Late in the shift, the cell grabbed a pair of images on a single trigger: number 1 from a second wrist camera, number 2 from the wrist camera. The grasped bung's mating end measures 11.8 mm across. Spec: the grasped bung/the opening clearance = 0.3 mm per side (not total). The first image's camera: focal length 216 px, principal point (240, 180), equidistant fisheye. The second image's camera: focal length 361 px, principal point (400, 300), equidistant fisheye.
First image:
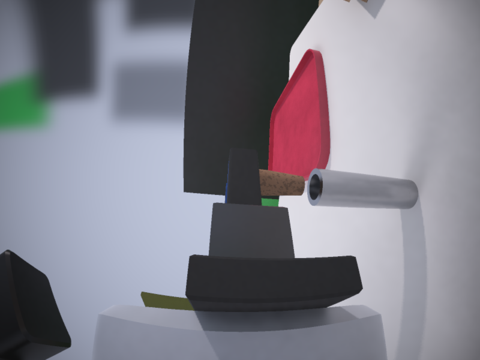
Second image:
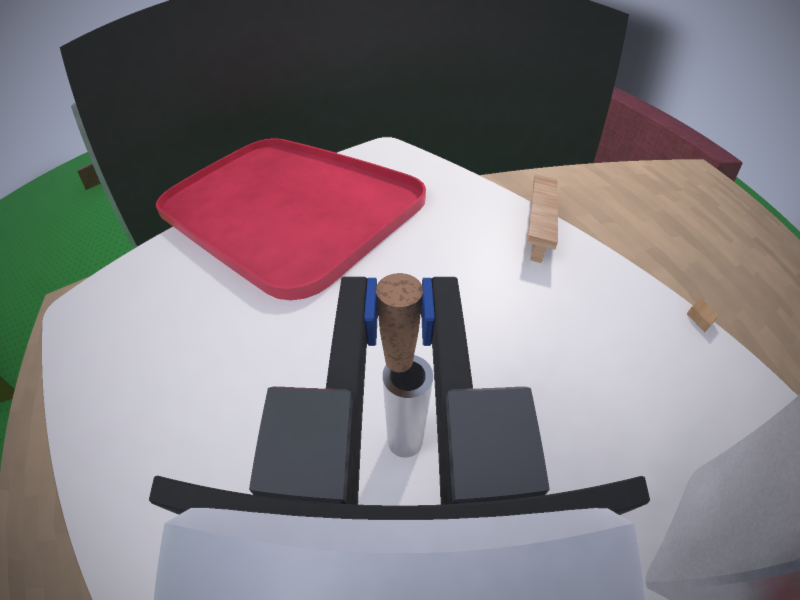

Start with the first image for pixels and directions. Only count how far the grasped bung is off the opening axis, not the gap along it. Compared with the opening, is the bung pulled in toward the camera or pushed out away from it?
Pushed out
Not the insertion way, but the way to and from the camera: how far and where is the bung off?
4.1 mm too far from the camera
